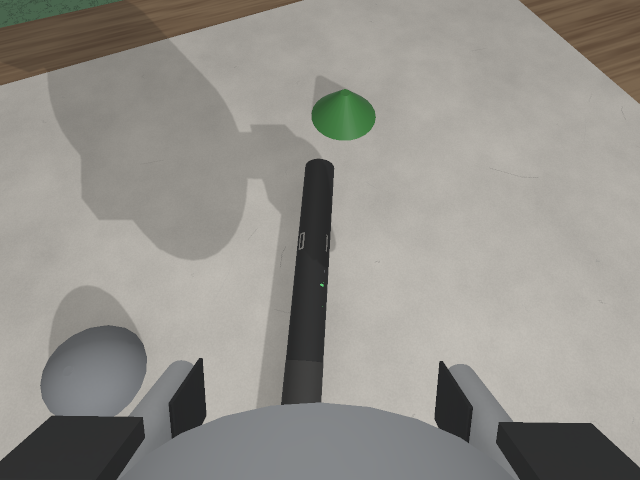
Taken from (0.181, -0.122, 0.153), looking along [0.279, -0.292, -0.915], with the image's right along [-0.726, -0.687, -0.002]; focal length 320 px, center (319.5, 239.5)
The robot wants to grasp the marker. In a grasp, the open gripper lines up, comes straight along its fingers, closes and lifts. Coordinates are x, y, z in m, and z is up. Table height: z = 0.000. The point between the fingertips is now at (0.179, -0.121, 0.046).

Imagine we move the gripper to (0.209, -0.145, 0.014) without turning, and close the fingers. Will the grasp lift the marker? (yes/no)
yes

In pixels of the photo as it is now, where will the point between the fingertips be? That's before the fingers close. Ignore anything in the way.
(309, 292)

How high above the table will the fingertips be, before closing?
0.014 m
